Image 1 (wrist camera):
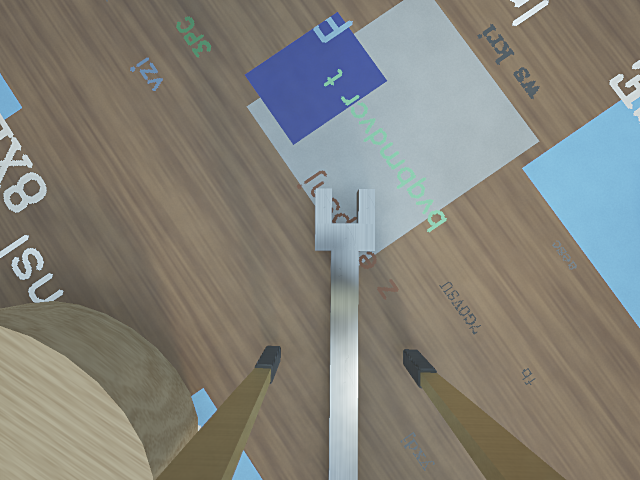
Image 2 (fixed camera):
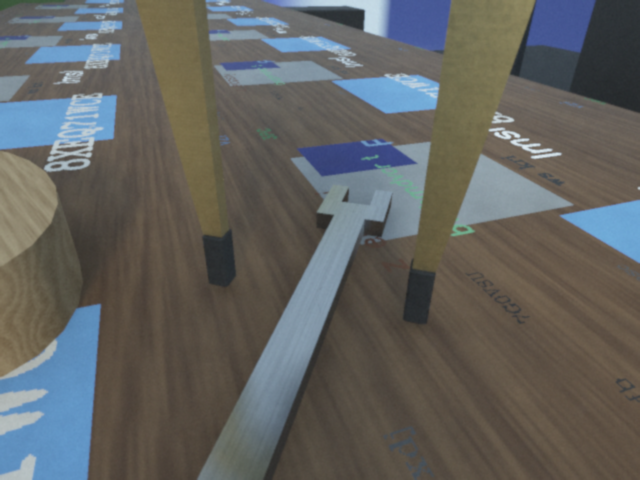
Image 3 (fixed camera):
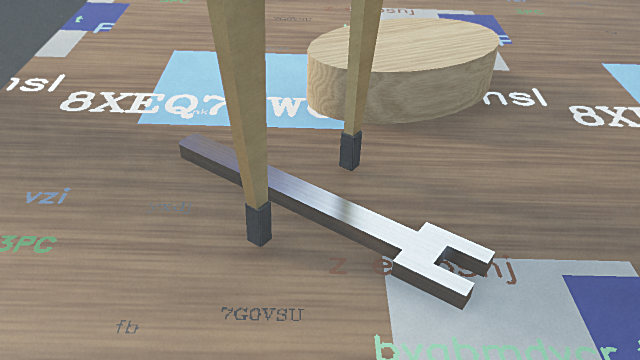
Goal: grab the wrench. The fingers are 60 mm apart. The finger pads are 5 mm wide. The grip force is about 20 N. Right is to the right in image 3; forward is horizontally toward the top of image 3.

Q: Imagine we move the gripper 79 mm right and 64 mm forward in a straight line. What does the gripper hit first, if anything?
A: The wrench
